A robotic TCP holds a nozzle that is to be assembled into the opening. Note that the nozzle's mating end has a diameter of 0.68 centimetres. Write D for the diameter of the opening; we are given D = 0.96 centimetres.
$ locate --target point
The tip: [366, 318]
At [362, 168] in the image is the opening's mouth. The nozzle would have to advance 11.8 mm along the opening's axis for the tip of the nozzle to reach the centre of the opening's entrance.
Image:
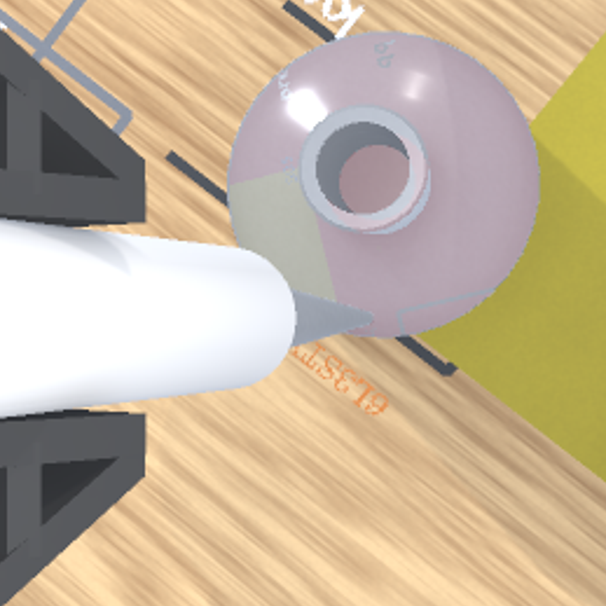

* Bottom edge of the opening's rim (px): [362, 214]
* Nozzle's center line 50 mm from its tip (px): [214, 318]
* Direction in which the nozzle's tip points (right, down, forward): [0.42, 0.00, 0.91]
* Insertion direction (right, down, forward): [0.25, -0.04, 0.97]
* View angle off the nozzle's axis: 12.5°
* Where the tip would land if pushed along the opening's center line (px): [370, 313]
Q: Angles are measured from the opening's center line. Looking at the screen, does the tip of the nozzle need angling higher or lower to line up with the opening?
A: Higher
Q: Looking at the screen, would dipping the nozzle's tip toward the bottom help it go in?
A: No
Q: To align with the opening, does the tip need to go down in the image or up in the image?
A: Up
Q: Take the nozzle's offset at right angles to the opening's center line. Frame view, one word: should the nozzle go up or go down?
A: up
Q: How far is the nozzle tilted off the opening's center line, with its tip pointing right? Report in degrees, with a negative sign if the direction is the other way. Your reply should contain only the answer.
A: 10.3
